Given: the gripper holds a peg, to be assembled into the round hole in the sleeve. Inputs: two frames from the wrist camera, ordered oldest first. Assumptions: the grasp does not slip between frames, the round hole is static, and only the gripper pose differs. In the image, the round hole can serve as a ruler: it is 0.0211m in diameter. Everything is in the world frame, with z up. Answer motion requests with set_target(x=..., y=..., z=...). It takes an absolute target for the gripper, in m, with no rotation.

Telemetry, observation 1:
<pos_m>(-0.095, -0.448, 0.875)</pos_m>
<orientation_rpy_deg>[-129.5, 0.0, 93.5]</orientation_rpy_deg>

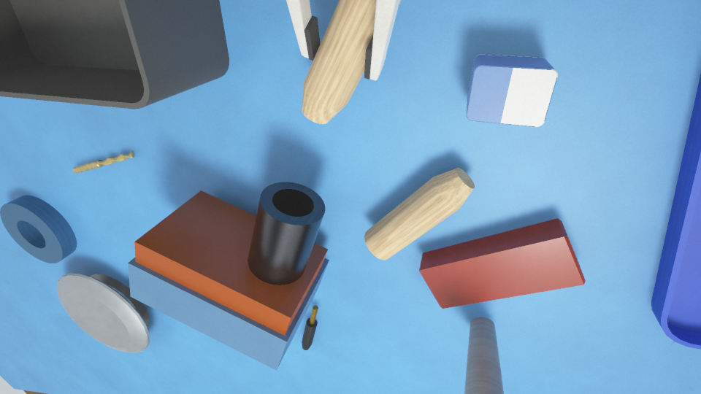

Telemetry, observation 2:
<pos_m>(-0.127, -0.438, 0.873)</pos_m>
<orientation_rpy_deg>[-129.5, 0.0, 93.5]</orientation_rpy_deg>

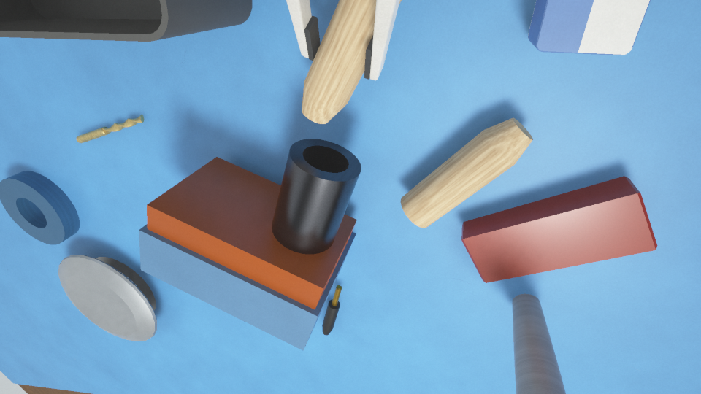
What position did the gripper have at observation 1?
(-0.095, -0.448, 0.875)

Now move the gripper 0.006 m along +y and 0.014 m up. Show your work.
Now at (-0.127, -0.438, 0.873)
Move by (0.000, 0.006, 0.014)
x: -0.127 + 0.000 = -0.127
y: -0.438 + 0.006 = -0.432
z: 0.873 + 0.014 = 0.887
Answer: set_target(x=-0.127, y=-0.432, z=0.887)
